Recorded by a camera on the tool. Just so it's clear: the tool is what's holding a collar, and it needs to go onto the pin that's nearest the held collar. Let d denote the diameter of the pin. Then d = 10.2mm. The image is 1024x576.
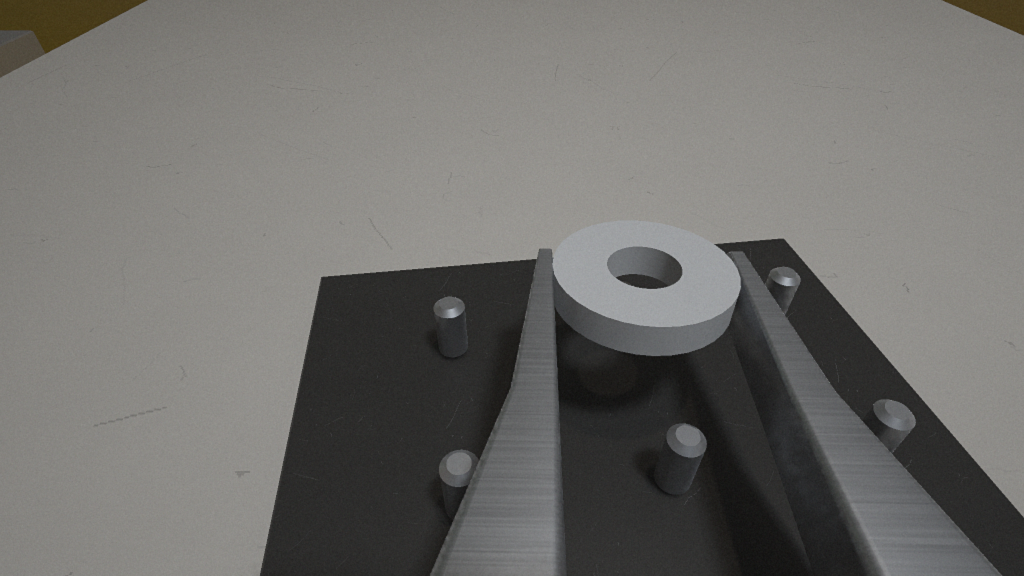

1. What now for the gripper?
Tilt the collar's upper end 3.8 degrees toward the viewer, pivoting on its bottom. Shift the collar 5 mm to the left and 19 mm away from the viewer. Then push it straight on.

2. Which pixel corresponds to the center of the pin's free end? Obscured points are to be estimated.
(623, 287)

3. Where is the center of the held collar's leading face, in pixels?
(639, 294)

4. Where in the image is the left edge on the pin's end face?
(614, 285)

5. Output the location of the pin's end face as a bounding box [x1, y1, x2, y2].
[614, 281, 632, 293]

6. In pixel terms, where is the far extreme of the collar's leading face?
(647, 248)

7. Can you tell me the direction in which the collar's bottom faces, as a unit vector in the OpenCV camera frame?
[0.00, 0.79, 0.61]

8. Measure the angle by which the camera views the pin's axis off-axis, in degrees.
50.0

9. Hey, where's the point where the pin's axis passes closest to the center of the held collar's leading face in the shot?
(629, 253)

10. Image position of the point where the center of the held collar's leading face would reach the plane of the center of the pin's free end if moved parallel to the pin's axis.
(632, 329)
